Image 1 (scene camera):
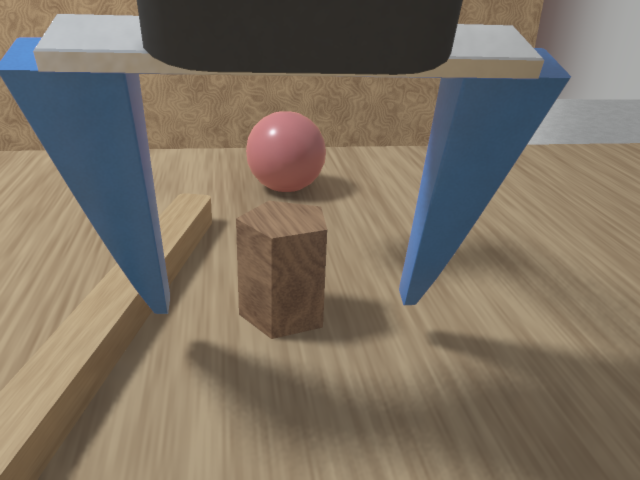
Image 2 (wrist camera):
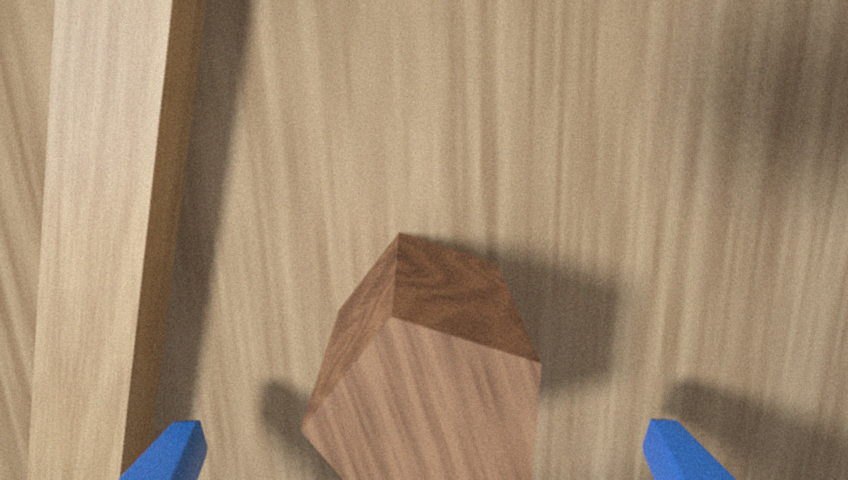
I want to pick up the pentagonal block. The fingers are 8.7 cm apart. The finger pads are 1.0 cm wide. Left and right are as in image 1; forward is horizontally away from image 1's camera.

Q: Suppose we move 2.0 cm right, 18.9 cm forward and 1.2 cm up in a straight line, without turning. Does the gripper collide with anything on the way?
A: Yes
